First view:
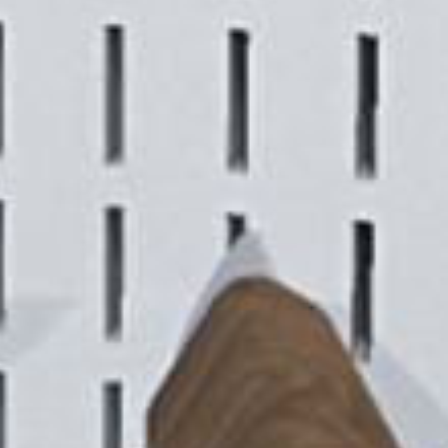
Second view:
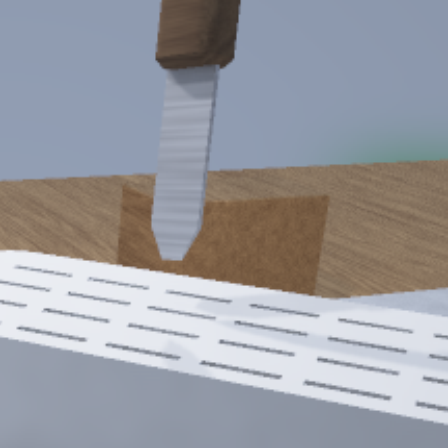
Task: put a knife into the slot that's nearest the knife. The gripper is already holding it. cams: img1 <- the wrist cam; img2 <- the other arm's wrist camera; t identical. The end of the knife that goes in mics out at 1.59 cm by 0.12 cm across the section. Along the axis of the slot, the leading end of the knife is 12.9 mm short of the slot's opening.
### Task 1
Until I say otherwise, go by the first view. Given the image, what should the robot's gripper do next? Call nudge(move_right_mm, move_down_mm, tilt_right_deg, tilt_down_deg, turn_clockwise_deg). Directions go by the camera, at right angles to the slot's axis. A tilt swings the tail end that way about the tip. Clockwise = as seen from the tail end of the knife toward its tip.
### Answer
nudge(0.1, 3.8, -14, 3, -30)

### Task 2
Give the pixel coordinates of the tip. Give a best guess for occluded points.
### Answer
[212, 279]

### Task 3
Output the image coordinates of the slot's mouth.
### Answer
[235, 283]

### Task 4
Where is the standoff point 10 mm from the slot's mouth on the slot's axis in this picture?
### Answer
[218, 305]

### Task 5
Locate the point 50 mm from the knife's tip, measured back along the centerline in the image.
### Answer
[243, 393]

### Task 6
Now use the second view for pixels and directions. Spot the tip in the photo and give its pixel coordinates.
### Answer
[171, 259]

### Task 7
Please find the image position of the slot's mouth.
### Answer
[181, 313]

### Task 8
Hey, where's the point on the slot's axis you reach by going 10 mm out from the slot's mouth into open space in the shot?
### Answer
[185, 273]

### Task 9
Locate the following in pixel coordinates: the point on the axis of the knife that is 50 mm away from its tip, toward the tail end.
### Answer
[195, 43]

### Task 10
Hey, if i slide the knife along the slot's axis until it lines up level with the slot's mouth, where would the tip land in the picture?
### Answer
[166, 310]

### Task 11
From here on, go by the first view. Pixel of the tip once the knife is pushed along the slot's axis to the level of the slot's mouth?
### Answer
[234, 252]
